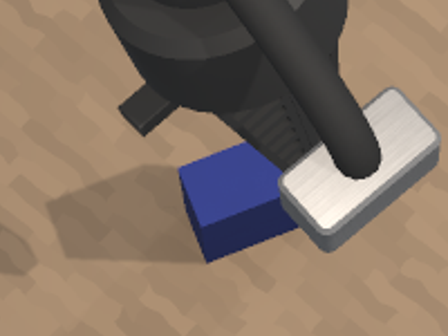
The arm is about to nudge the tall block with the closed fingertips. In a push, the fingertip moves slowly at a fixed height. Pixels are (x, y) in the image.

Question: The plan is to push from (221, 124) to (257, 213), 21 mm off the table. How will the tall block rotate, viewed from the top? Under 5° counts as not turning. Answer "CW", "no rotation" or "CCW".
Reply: CW
